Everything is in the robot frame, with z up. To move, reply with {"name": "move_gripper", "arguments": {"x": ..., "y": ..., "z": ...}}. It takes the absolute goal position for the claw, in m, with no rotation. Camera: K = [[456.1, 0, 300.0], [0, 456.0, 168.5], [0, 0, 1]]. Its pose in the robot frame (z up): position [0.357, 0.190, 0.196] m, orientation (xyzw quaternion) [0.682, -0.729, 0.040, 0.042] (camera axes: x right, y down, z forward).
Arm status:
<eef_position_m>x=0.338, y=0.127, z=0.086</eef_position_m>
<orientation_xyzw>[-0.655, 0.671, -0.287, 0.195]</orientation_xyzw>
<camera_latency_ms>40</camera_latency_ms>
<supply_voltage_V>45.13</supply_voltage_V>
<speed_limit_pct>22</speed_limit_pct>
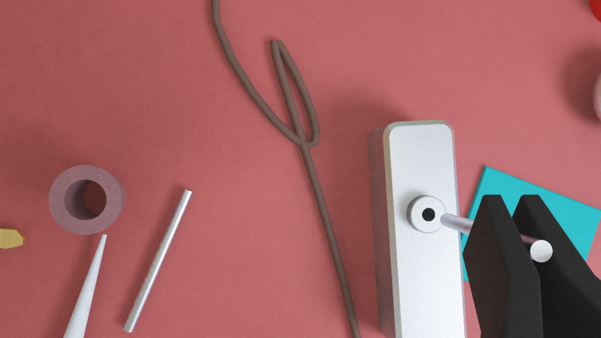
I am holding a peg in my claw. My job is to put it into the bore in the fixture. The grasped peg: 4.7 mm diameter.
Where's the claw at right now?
x=0.338, y=0.127, z=0.086

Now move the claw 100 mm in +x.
{"name": "move_gripper", "arguments": {"x": 0.438, "y": 0.127, "z": 0.086}}
